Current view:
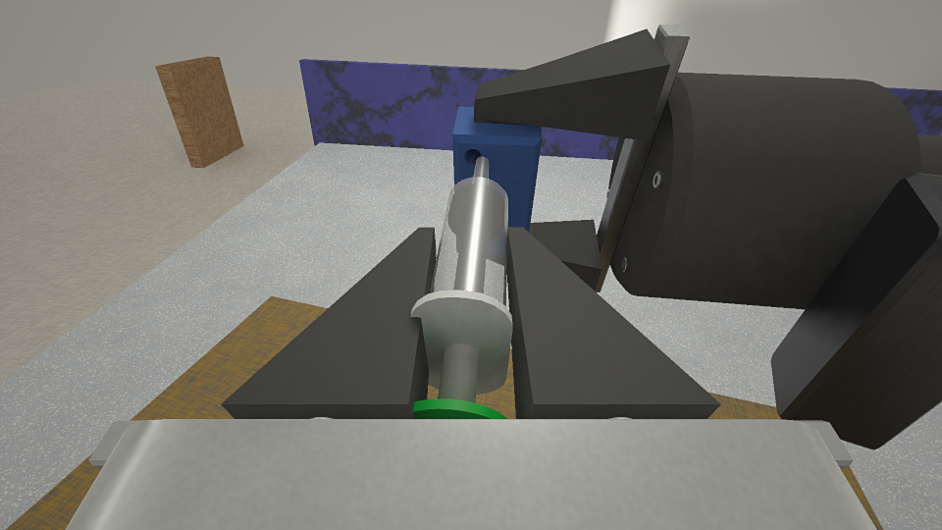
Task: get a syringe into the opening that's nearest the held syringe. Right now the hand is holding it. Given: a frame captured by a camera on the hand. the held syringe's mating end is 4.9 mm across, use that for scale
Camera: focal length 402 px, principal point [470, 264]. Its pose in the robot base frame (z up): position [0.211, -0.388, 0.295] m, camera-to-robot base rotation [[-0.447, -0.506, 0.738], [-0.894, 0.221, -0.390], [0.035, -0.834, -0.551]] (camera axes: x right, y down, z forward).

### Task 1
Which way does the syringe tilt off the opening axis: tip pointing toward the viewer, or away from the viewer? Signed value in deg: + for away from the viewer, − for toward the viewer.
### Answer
0
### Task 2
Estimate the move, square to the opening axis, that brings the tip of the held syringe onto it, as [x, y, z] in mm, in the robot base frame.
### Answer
[1.5, 2.6, 0.3]
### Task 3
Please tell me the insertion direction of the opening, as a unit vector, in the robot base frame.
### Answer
[0.84, -0.50, 0.21]
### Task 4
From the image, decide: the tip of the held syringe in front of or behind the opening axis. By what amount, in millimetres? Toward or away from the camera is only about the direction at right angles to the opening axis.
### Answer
0.0 mm
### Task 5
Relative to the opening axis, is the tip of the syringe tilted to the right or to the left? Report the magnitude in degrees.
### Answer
0°
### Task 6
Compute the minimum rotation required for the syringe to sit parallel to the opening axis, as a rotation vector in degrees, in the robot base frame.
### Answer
[0, 0, 0]
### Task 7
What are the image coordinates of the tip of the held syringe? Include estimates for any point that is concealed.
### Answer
[482, 162]
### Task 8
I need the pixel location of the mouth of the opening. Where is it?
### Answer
[473, 156]
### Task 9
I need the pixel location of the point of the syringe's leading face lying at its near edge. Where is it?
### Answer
[483, 156]
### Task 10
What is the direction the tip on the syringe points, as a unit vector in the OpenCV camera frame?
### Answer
[0.08, -0.71, 0.70]
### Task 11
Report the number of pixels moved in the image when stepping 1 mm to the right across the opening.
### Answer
3.3
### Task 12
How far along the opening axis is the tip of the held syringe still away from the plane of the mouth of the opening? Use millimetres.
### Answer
2.3 mm
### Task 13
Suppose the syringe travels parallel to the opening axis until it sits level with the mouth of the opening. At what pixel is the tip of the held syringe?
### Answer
[483, 158]
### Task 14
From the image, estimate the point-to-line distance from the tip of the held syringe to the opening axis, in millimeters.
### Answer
3.0 mm
